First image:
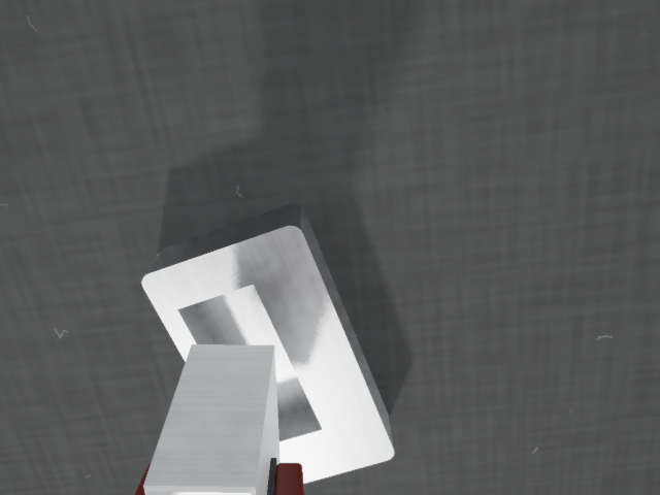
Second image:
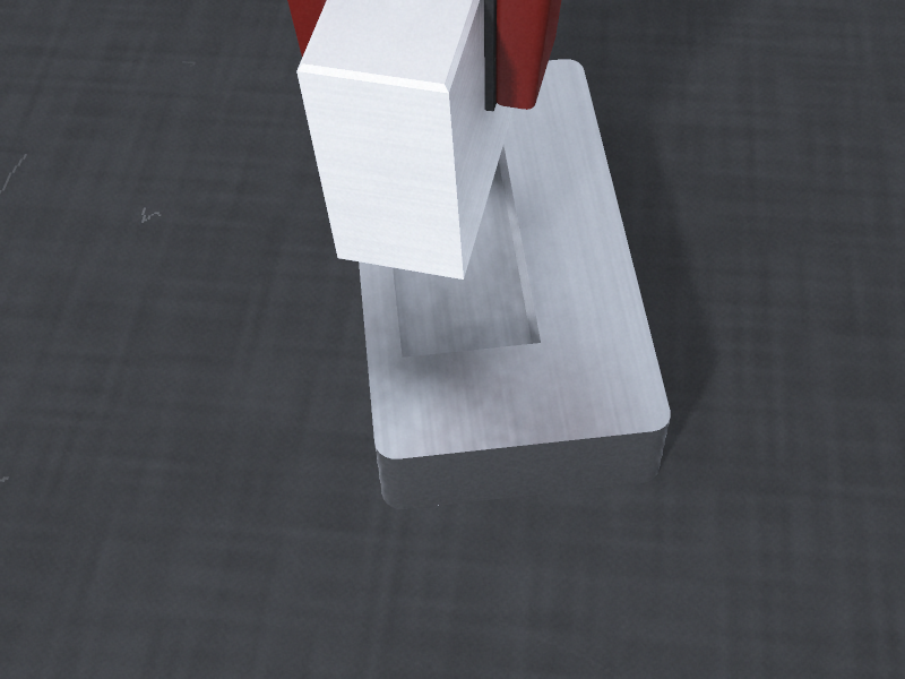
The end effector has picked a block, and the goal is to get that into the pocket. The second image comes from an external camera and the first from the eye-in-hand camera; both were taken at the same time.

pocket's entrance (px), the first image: (253, 372)
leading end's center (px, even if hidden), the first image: (240, 421)
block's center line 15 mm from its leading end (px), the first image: (231, 468)
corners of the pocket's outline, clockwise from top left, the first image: (177, 309), (253, 284), (322, 429), (254, 449)
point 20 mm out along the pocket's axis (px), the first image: (245, 420)
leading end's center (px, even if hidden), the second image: (441, 145)
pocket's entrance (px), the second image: (453, 225)
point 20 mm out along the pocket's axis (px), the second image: (450, 144)
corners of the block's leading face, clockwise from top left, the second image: (425, 31), (529, 45), (460, 277), (344, 257)
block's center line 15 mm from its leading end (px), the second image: (435, 80)
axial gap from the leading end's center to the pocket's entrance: 19.9 mm
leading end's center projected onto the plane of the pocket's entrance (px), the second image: (445, 226)
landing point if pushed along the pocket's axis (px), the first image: (249, 374)
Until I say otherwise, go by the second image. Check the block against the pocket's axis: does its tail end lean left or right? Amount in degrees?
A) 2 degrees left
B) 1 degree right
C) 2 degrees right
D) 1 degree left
A
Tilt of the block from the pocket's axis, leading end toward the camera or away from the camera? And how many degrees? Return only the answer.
3 degrees away
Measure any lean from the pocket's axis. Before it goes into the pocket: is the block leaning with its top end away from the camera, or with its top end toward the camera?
toward
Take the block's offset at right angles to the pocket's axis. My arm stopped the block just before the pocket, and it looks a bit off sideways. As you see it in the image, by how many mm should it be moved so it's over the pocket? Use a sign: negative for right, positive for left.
-1.5 mm
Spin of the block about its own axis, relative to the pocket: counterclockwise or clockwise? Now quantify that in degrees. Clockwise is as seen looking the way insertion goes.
20 degrees clockwise
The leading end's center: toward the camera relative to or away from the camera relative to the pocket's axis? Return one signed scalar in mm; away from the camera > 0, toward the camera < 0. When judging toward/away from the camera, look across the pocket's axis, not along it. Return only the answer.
-0.1
